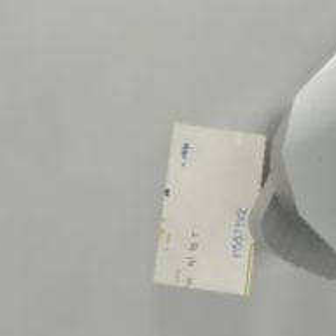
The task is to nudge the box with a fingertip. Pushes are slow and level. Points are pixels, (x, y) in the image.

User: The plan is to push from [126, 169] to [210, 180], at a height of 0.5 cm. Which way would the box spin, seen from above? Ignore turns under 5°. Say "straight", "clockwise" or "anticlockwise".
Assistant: clockwise
